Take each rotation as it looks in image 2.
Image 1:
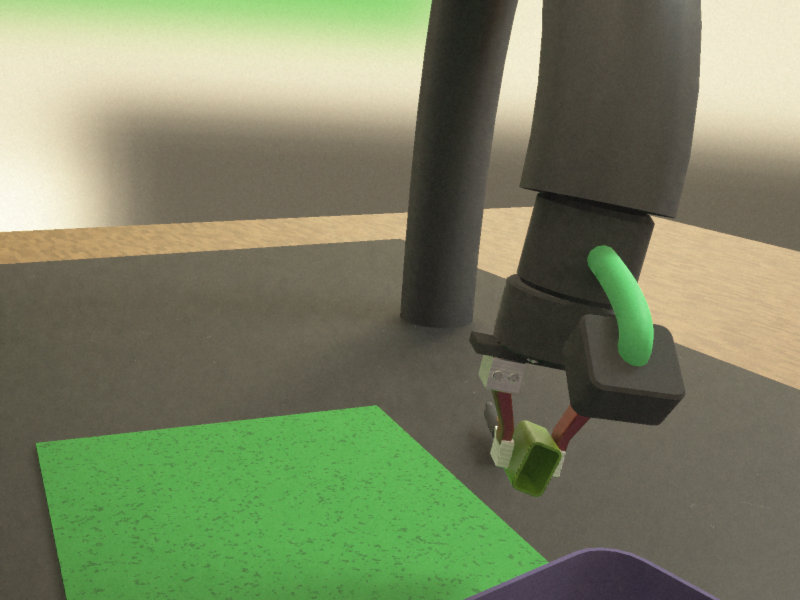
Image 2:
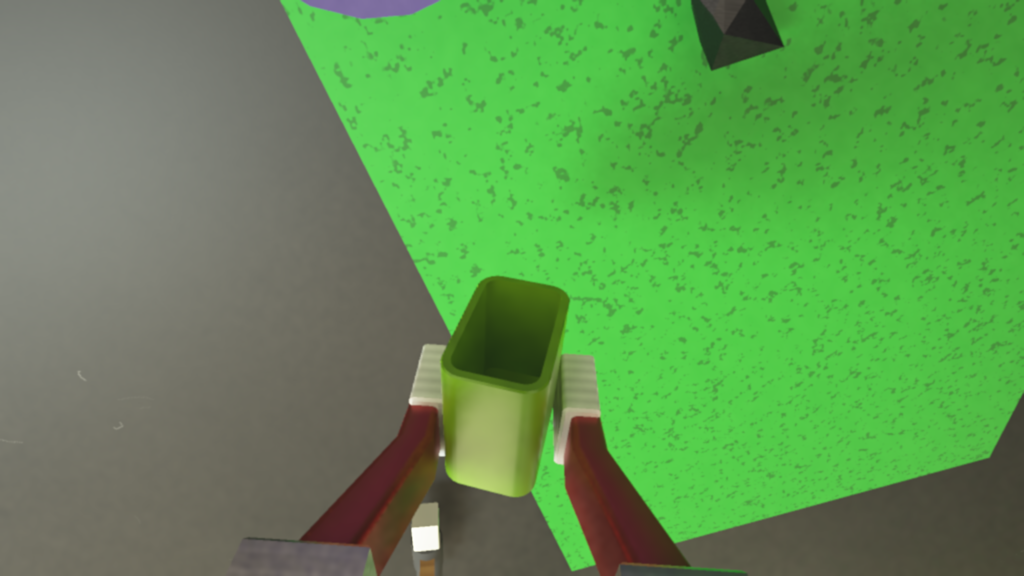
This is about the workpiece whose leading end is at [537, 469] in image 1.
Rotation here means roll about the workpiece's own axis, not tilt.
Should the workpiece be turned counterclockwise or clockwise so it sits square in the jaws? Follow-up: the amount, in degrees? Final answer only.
11.4° counterclockwise
